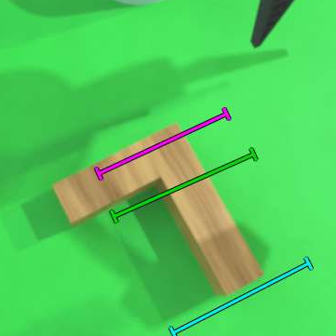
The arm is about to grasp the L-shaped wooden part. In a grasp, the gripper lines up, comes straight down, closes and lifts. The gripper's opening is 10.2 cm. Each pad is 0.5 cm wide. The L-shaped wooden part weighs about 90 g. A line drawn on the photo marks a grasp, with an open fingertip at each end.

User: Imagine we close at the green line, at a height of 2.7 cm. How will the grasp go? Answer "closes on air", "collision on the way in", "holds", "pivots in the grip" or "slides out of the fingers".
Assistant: holds
